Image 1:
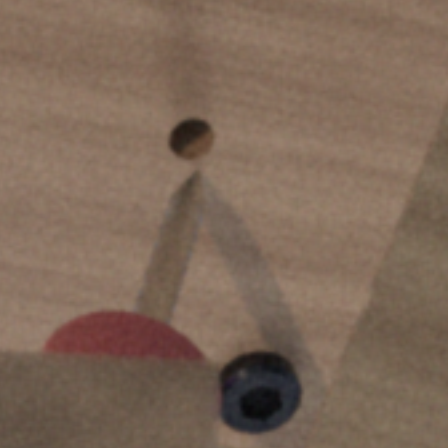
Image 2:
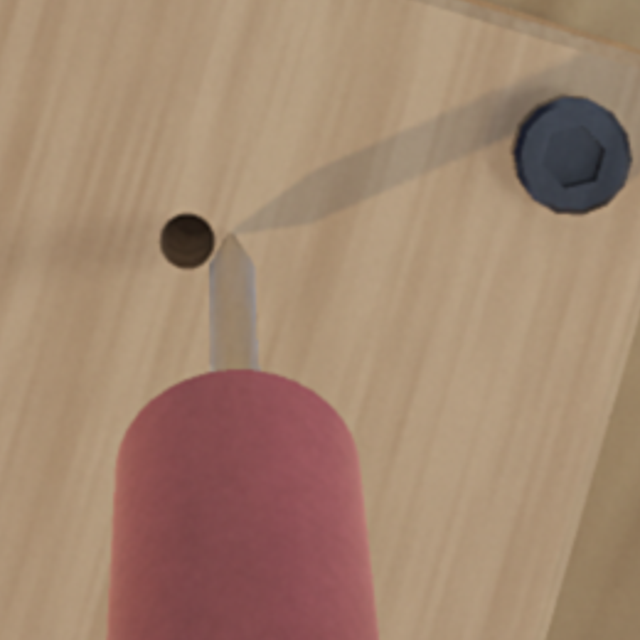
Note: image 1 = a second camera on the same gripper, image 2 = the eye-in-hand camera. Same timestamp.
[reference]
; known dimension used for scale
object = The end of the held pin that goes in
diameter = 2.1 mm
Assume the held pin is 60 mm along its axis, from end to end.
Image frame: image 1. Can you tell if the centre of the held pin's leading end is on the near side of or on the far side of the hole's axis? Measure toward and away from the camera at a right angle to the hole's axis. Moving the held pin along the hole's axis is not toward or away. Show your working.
Leading end at (197, 172), hole at (191, 139)
Gap along the axis ≈ 0.2 mm
Pushed straight in, it lands at (197, 170)
Its miss has a component of 30.9 px to the far side
Scale that way ≈ 14.81 px/mm
Offset = 30.9 / 14.81 = 2.1 mm
Answer: far side

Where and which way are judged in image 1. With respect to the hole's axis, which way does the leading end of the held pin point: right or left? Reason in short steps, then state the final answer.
Leading end at (197, 172)
10 mm back along its center line: (164, 277)
If it were straight, that would be at (231, 275)
The difference has a component of 65.0 px left
At about 17.88 px/mm, that's 65.0 / 17.88 = 3.6 mm
Its rear end leans asin(3.6 / 10) = 21° that way, so its leading end points right
Answer: right
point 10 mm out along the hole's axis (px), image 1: (226, 242)
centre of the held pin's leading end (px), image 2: (230, 235)
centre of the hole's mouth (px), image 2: (187, 241)
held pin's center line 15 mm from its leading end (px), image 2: (235, 413)
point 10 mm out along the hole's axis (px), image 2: (180, 272)
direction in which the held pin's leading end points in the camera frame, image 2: [0.00, -0.32, 0.95]
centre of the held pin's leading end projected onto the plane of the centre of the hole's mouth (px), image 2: (230, 234)
